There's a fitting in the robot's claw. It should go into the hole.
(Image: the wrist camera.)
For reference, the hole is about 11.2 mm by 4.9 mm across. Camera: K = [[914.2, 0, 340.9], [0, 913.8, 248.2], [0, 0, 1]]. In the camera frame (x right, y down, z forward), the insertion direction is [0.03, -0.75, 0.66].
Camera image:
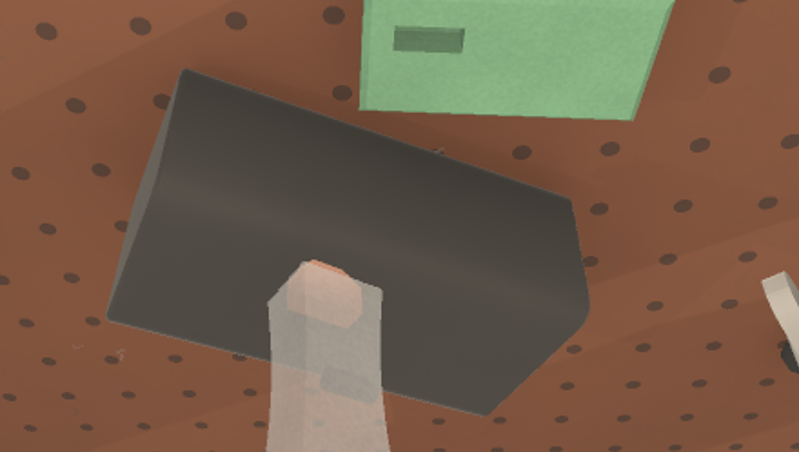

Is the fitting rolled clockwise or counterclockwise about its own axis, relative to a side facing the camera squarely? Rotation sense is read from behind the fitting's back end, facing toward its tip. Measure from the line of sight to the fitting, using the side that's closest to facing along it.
Clockwise

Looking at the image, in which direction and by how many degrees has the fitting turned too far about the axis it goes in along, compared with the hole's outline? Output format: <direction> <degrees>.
clockwise 29

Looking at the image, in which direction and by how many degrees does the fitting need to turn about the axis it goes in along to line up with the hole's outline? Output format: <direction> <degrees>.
counterclockwise 29

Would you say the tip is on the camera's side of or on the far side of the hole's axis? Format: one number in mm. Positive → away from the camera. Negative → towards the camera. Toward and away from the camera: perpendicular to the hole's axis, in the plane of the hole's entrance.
23.6

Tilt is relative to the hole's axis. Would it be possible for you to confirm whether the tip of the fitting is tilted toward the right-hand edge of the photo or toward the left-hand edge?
It is tilted toward the left-hand edge.

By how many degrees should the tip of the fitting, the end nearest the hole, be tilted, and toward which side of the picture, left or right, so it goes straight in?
3° to the right
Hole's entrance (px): (428, 39)
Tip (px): (324, 268)
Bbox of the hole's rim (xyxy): [392, 25, 465, 53]
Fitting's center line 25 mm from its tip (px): (326, 402)
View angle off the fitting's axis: 50°
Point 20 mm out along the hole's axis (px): (432, 122)
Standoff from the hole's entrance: 28.4 mm
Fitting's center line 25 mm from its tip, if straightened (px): (316, 403)
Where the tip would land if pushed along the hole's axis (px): (331, 148)
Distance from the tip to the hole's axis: 28.7 mm
